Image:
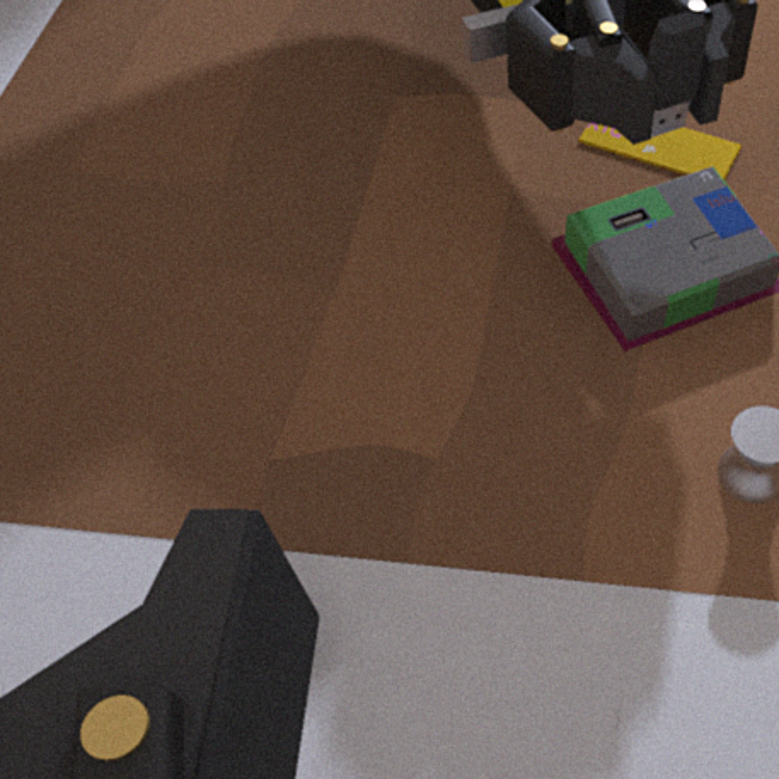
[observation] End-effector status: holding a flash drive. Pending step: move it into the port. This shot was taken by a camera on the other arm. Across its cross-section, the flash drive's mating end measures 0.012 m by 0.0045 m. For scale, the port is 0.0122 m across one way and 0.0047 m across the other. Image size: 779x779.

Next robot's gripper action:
Tilt the flash drive's back end 5° away from the camera, pivoting on its tip. Turn it 2° counterclockwise, as seen from its back end. Move the flash drive 5.9 mm left and 10.0 mm towards the camera. Then push it straight in.

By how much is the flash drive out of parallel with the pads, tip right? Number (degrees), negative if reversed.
3

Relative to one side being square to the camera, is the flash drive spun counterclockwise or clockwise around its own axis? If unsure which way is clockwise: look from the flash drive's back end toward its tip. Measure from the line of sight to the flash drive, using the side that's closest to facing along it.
counterclockwise
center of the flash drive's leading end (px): (664, 127)
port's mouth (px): (629, 219)
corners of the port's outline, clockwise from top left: (609, 219), (642, 208), (649, 218), (616, 229)
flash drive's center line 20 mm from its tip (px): (673, 75)
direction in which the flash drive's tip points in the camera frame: [-0.05, 0.40, 0.92]
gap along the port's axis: 29.7 mm
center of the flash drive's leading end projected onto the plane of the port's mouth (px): (651, 199)
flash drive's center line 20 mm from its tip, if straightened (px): (674, 71)
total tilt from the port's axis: 5°
